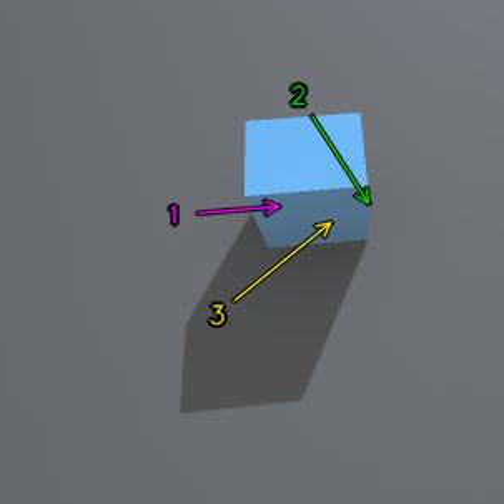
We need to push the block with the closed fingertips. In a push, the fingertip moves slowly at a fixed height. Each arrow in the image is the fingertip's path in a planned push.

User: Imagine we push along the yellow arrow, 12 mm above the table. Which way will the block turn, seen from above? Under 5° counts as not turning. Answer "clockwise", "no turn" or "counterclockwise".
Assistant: counterclockwise
